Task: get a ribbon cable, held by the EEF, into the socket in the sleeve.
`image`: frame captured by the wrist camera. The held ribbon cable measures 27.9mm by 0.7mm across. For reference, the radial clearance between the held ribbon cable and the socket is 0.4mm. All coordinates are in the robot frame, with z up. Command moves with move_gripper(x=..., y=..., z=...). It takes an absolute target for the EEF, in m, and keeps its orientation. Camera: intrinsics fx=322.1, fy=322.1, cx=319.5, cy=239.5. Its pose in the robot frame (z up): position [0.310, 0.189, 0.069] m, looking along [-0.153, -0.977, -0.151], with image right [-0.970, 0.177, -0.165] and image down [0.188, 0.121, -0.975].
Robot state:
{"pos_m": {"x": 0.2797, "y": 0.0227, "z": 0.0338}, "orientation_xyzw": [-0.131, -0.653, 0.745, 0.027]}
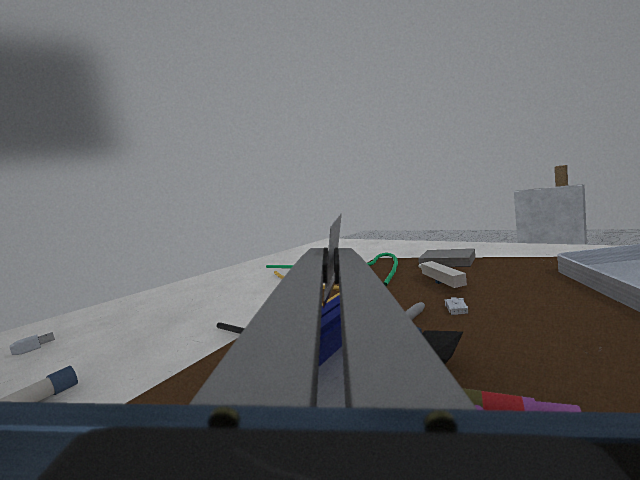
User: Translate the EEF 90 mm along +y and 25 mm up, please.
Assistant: move_gripper(x=0.2797, y=0.1127, z=0.0588)

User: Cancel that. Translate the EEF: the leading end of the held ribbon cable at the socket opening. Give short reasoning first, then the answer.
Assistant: Now at {"x": 0.2797, "y": 0.0227, "z": 0.0338}
Move by {"x": 0.0005, "y": -0.0047, "z": -0.0104}
x: 0.2797 + 0.0005 = 0.2802
y: 0.0227 - 0.0047 = 0.0180
z: 0.0338 - 0.0104 = 0.0234
Final answer: move_gripper(x=0.2802, y=0.0180, z=0.0234)
